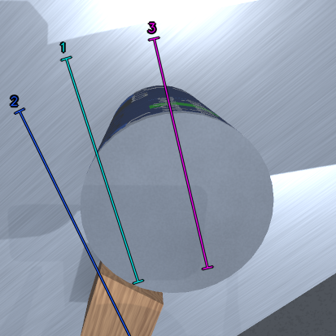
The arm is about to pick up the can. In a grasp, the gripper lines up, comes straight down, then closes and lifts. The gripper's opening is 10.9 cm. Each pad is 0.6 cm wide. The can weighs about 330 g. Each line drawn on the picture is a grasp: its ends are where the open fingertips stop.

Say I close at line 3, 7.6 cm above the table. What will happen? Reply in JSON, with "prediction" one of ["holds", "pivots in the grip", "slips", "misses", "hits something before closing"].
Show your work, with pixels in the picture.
Open fingertips: (154, 38) and (207, 267)
Way in: clear.
The fingers overlap it by 4.6 cm from their tips.
Width at the pads: 6.4 cm
Once gripped, the pads press on it about 10° from head-on.
Weight: about 330 g
Center of mass: (166, 164), 0.8 cm horizontally from the middle of where it's gripped
The pads can hold that.
Answer: {"prediction": "holds"}
